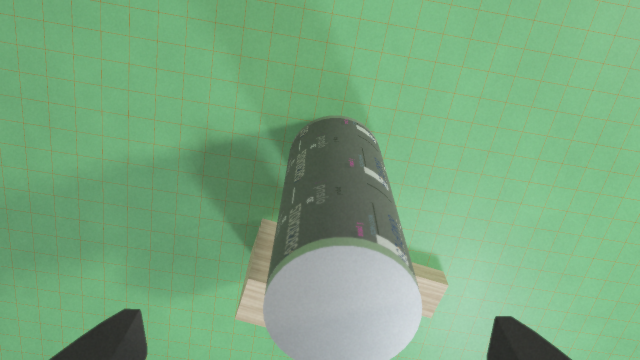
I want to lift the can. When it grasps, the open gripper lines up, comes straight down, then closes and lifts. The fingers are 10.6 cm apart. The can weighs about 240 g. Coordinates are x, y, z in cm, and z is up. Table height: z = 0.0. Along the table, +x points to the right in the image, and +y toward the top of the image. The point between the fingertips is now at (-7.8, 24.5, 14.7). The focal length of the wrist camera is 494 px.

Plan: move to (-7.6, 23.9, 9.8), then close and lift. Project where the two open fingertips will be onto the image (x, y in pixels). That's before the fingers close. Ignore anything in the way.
(193, 257) and (456, 262)

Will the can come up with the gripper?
Yes
